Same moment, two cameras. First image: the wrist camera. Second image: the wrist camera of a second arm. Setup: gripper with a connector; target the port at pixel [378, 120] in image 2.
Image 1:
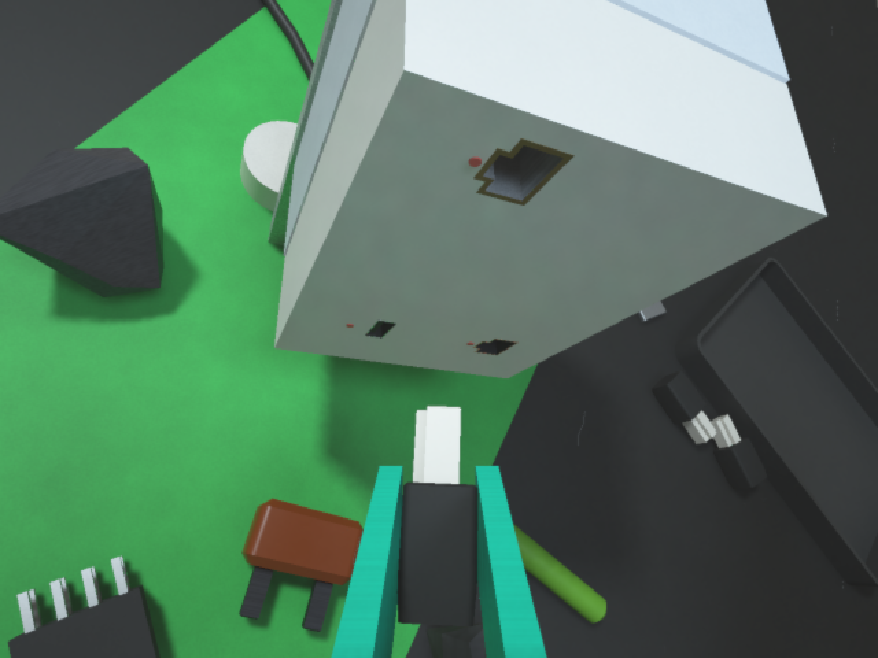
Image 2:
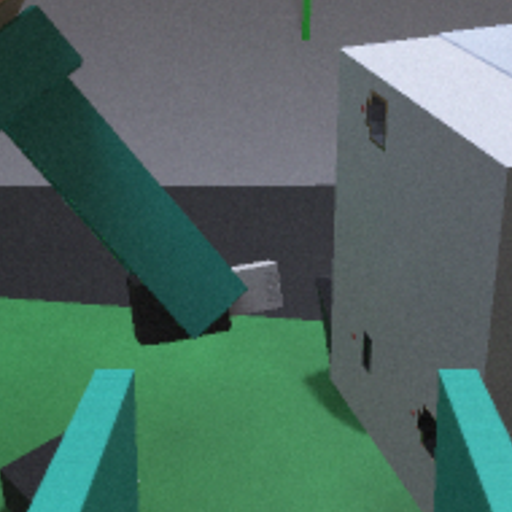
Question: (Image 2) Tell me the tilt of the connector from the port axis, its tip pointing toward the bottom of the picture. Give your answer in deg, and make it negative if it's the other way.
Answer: 1
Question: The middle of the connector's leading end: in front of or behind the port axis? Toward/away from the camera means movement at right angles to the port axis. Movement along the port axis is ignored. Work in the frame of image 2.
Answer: Behind
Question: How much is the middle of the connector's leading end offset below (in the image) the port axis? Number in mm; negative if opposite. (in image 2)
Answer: 37.1
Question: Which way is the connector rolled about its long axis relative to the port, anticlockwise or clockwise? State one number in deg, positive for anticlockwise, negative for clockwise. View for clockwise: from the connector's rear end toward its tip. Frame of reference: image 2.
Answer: 24
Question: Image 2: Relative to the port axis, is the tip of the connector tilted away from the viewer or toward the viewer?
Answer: Toward
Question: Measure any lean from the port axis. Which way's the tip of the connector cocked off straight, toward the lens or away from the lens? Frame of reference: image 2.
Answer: Toward
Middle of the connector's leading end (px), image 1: (443, 413)
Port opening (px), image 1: (522, 175)
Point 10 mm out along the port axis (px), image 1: (526, 228)
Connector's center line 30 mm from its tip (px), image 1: (437, 571)
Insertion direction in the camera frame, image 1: [0.00, -0.93, 0.37]
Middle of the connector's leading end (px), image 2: (276, 283)
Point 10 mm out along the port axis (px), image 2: (343, 126)
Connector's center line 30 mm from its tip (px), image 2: (165, 304)
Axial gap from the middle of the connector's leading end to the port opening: 30.3 mm
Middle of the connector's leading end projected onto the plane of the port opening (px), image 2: (378, 261)
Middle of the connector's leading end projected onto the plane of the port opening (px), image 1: (443, 282)
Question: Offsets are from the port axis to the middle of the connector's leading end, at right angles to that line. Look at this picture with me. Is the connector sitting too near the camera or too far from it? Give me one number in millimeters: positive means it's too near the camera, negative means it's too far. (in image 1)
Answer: -37.8 mm
